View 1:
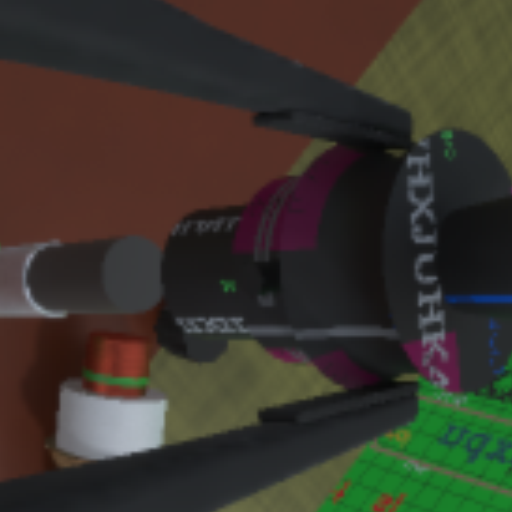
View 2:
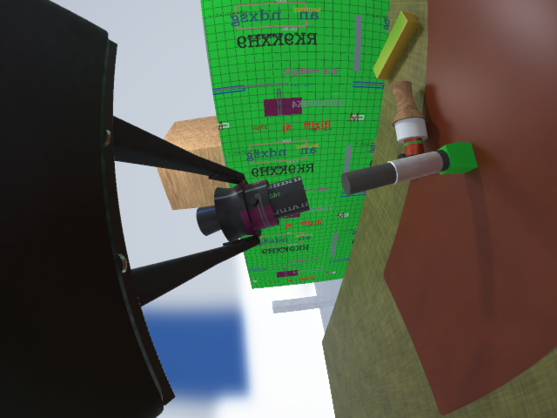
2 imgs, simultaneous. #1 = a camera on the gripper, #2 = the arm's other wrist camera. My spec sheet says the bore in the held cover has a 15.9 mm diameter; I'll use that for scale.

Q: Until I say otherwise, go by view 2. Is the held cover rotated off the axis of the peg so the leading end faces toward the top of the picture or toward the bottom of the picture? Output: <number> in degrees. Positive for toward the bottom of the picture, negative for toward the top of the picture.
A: -1
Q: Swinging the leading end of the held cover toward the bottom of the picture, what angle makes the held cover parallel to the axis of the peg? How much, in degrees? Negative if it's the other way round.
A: 1
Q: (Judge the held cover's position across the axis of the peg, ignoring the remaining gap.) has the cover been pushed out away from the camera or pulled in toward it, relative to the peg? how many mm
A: pulled in toward the camera, 1.4 mm
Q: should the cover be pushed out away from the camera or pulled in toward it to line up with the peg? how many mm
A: pushed out away from the camera, 1.4 mm
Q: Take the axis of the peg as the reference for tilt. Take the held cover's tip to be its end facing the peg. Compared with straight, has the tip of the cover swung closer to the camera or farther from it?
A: closer
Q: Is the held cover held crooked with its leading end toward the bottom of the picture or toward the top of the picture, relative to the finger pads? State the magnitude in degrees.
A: up, 1 degree
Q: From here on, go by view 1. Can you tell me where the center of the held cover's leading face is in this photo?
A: [208, 274]
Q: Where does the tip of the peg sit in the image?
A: [135, 274]
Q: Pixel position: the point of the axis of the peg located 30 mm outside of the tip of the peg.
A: [219, 269]
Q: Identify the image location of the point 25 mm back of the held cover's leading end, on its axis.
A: [314, 268]
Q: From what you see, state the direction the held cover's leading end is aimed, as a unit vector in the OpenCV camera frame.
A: [-0.86, 0.04, 0.51]
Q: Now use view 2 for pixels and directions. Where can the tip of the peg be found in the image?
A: [345, 184]
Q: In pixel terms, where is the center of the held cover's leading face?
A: [305, 192]
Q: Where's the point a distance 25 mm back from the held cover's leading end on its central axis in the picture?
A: [267, 203]
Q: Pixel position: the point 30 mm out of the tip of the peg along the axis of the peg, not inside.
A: [303, 194]
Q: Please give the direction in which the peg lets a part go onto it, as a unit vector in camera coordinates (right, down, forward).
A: [0.97, -0.25, 0.06]
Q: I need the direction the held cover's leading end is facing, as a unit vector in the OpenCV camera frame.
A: [0.96, -0.27, -0.10]
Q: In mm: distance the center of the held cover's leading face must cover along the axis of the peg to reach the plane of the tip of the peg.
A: 28.9 mm
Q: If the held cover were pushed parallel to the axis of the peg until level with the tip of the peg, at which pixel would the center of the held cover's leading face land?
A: [345, 182]
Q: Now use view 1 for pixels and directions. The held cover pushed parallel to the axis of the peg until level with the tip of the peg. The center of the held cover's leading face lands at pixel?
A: [129, 278]
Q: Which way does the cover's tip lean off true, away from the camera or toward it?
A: Toward
